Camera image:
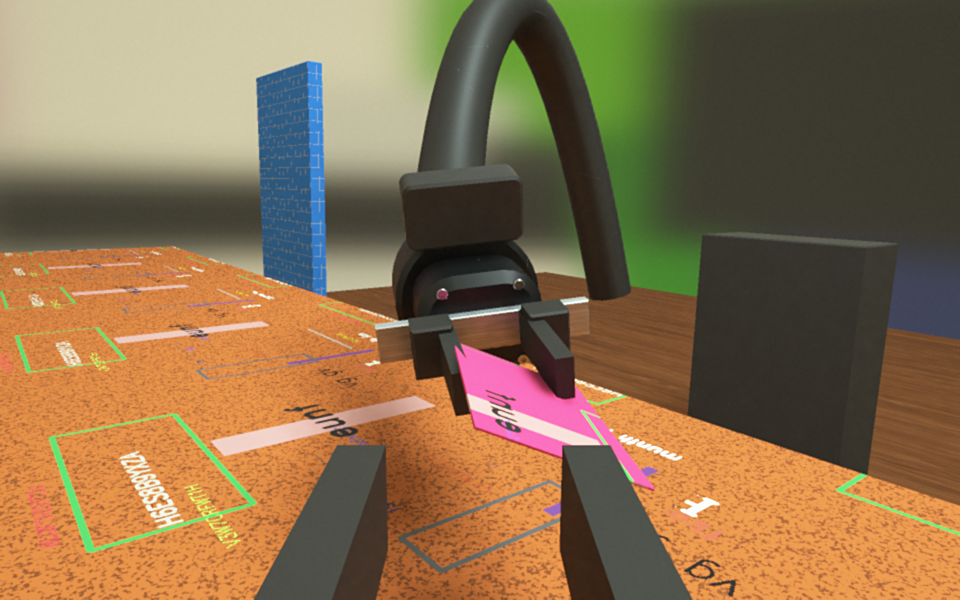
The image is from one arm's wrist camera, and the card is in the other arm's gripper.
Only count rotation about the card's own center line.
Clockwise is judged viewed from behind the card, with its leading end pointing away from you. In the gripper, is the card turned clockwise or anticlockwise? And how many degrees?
anticlockwise, 28.1 degrees

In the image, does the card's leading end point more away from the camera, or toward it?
toward

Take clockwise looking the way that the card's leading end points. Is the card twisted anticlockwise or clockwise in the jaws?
anticlockwise

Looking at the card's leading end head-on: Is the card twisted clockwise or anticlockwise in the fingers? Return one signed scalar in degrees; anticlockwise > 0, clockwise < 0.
-28.1
